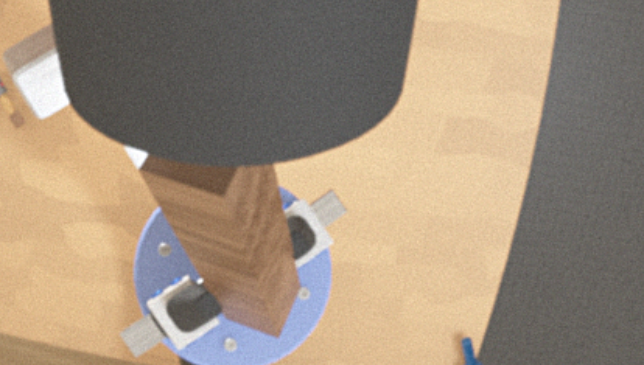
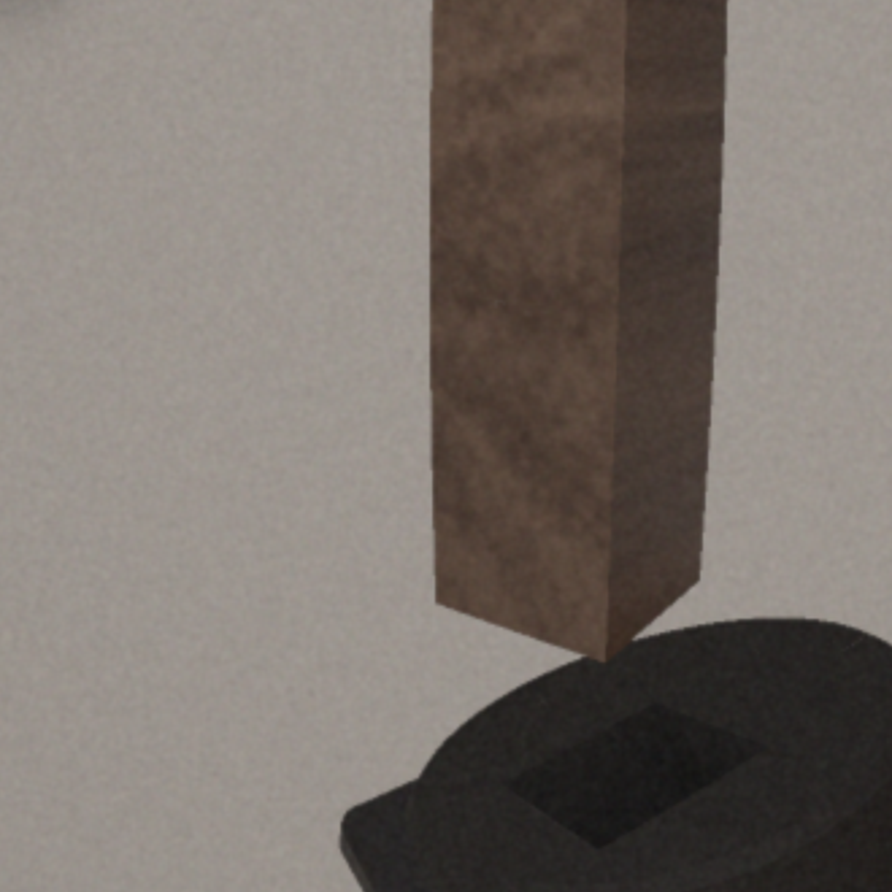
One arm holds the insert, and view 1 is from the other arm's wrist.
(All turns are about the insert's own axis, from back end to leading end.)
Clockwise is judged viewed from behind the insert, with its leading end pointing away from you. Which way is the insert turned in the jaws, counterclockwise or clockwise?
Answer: clockwise
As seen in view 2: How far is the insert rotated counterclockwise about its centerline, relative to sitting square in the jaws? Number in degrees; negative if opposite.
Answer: -32
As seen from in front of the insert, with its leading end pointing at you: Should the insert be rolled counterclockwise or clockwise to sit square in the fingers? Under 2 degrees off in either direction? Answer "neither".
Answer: clockwise
